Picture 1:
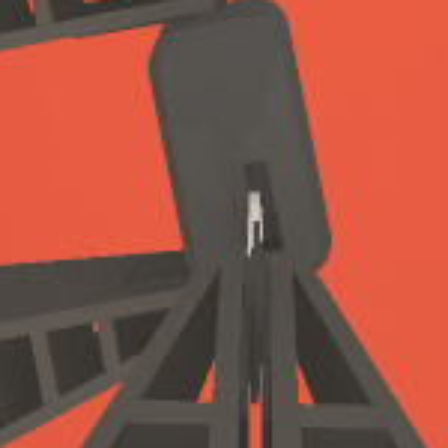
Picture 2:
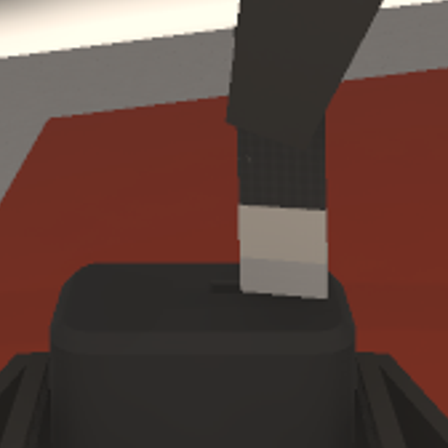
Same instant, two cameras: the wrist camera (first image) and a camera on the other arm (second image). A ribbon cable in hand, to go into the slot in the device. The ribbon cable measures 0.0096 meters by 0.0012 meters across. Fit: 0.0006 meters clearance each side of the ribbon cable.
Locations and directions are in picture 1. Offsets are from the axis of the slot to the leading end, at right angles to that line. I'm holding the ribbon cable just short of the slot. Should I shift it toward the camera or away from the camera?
I should shift it toward the camera.
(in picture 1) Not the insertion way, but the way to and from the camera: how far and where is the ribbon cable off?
3 mm too far from the camera
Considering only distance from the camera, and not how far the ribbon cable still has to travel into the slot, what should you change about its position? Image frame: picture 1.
Move it closer to the camera
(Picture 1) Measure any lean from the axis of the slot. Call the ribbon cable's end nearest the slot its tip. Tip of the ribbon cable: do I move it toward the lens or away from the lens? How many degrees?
Toward the lens, 2°
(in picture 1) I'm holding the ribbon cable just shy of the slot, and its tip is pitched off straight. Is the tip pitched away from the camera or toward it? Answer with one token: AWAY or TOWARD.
AWAY
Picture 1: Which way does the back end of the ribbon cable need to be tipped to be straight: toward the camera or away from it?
The back end needs to be tipped away from the camera.
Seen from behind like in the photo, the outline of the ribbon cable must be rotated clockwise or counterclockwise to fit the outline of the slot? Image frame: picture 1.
counterclockwise
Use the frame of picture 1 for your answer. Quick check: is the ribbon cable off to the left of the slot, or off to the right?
It's off to the left.
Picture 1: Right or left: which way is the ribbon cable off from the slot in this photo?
It's off to the left.
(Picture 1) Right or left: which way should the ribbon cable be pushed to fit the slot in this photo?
It should be pushed to the right.
